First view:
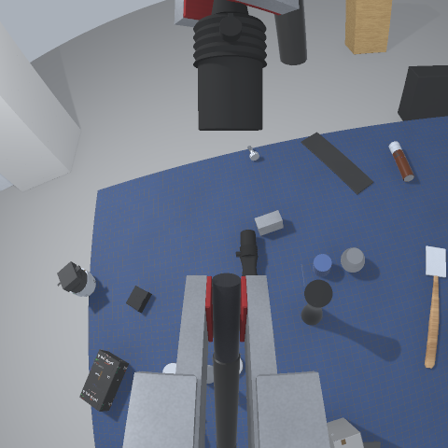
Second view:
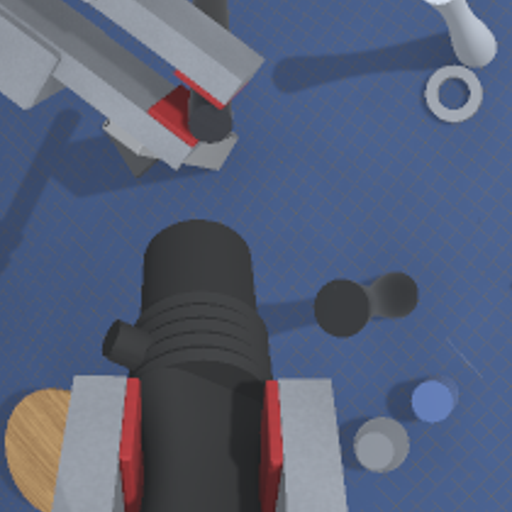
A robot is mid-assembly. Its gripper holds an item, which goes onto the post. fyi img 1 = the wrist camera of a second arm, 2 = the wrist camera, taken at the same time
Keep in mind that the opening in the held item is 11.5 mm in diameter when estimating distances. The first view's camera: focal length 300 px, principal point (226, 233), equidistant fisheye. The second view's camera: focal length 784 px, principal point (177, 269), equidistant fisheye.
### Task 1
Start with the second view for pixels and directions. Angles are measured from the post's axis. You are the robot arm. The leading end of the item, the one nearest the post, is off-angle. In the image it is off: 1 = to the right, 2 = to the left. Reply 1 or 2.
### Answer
2

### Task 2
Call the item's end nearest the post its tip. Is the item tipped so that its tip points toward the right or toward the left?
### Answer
Its tip points toward the left.

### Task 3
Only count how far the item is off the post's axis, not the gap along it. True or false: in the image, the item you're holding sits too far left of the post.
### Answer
True

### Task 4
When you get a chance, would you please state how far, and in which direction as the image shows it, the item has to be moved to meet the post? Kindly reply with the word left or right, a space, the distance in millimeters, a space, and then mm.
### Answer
right 2.3 mm
